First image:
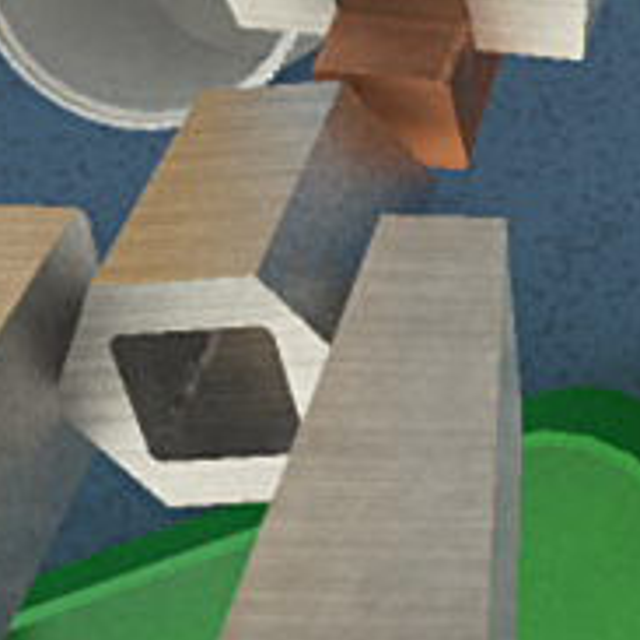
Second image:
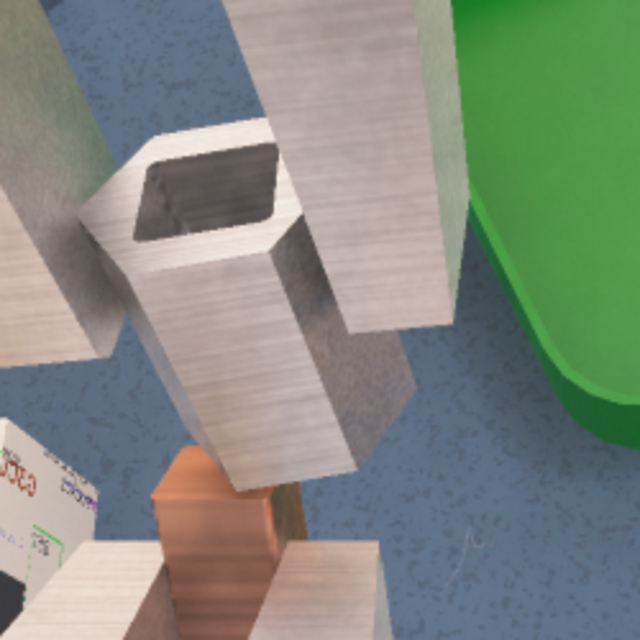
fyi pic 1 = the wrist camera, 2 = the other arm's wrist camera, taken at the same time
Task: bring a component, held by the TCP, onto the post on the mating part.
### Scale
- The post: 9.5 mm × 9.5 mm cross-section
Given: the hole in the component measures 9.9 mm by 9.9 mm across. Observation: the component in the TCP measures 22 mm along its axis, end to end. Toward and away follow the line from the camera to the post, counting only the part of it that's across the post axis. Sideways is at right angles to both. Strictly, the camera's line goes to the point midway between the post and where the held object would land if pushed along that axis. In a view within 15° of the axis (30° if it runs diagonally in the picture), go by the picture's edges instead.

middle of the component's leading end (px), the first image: [302, 188]
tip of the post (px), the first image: [390, 120]
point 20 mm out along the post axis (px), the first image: [303, 369]
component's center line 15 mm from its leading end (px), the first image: [243, 322]
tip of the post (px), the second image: [224, 471]
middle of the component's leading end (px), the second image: [302, 410]
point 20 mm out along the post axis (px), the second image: [183, 235]
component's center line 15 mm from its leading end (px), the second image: [241, 268]
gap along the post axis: 4 mm
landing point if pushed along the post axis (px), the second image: [308, 450]
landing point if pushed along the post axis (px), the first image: [317, 146]

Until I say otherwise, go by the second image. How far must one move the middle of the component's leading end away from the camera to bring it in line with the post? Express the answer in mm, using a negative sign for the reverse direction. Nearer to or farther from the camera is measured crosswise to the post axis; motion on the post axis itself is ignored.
-2

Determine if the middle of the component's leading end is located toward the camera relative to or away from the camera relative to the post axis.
away

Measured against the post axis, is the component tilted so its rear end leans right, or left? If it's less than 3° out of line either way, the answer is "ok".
left

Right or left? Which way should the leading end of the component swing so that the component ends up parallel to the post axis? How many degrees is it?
left, 12°

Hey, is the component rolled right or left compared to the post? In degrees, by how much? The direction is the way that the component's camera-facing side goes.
right, 6°

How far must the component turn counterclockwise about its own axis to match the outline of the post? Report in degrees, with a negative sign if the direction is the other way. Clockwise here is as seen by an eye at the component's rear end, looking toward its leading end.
-6

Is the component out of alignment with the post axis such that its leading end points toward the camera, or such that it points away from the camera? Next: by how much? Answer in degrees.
away, 16°

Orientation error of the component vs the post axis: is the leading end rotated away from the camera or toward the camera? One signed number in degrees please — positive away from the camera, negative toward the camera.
+16
